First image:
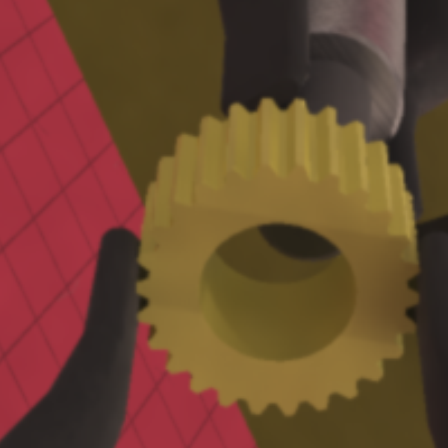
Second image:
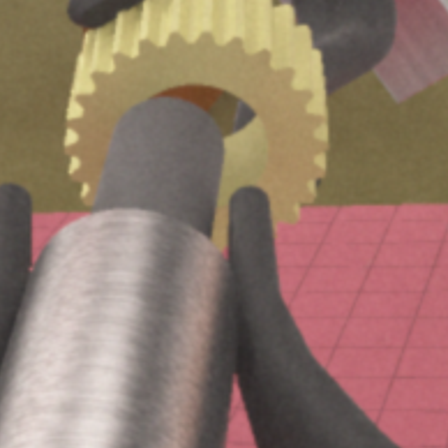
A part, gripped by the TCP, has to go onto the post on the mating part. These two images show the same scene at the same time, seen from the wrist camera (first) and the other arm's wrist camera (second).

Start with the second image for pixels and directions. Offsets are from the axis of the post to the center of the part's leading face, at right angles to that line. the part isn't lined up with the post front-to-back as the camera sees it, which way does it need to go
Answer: forward, toward the camera
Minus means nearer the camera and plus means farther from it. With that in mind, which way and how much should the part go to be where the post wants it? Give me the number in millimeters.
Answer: -1.3 mm
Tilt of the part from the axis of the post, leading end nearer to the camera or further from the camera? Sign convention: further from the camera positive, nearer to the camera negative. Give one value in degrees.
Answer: +2
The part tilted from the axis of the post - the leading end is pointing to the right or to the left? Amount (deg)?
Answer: right, 4 deg
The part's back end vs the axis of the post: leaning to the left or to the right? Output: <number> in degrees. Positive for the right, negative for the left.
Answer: -4
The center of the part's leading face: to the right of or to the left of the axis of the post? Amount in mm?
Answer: right, 2.6 mm
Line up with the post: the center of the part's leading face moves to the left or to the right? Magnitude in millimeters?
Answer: left, 2.6 mm
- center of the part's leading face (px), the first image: [278, 219]
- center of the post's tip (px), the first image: [309, 216]
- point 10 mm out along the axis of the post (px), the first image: [302, 265]
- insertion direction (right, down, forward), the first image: [0.09, -0.34, 0.94]
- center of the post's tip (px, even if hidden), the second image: [168, 144]
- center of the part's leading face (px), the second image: [195, 148]
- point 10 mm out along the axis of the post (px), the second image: [178, 98]
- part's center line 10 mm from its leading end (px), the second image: [198, 99]
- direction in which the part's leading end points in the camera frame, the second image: [-0.08, 0.42, -0.90]
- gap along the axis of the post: 2.8 mm
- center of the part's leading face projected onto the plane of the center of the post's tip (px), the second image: [193, 161]
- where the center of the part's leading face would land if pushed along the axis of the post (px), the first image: [280, 206]
